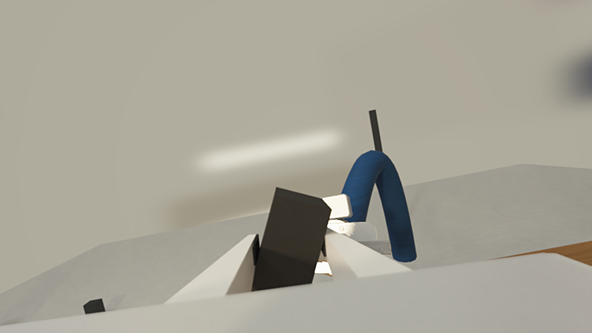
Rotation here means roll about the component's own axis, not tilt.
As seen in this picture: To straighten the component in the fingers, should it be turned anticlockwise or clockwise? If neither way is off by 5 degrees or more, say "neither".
anticlockwise
